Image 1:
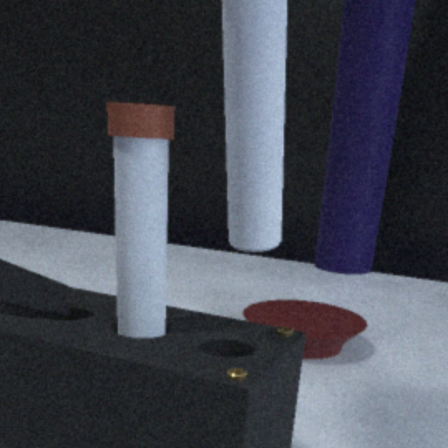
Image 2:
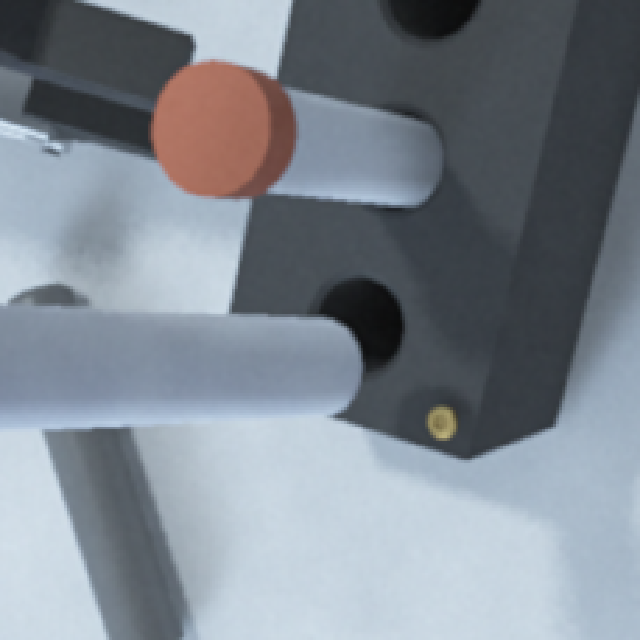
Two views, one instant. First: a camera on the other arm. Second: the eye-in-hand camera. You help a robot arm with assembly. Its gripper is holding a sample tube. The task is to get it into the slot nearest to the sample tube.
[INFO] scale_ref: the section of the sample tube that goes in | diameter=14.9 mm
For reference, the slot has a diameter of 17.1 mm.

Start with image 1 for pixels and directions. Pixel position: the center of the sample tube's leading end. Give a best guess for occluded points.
[254, 243]

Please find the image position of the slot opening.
[226, 345]

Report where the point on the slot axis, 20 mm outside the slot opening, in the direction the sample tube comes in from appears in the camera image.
[230, 278]

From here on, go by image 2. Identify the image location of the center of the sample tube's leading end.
[325, 367]

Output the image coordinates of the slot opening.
[357, 325]

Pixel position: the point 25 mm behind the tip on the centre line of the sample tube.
[220, 367]

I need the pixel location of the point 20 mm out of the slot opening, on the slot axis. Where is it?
[306, 330]

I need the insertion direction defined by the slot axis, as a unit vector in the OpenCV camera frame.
[0.46, -0.07, 0.89]

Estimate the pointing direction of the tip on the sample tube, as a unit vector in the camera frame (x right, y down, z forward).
[0.61, 0.00, 0.79]

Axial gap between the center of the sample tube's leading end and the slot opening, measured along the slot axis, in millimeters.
29.1 mm

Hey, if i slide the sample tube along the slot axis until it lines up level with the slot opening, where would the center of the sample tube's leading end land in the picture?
[397, 356]

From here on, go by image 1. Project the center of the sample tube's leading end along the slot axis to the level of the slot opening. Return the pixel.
[247, 338]

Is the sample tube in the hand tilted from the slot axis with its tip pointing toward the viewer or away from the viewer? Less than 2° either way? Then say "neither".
Away

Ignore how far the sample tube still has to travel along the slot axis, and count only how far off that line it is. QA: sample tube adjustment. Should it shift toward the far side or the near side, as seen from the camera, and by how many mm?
Near side, 6.9 mm

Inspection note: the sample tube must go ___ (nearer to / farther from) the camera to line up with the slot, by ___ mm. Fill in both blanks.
Nearer to, 6.9 mm

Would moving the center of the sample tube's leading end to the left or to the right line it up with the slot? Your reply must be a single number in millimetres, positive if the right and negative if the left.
-6.1

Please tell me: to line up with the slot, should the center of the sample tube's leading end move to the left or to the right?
Left

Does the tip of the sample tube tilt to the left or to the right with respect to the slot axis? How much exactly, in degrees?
4.9° right

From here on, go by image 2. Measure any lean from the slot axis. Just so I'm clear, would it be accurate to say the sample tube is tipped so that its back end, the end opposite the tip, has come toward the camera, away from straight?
No

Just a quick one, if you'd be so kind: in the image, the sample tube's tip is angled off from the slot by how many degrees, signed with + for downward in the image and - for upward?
+5.0°
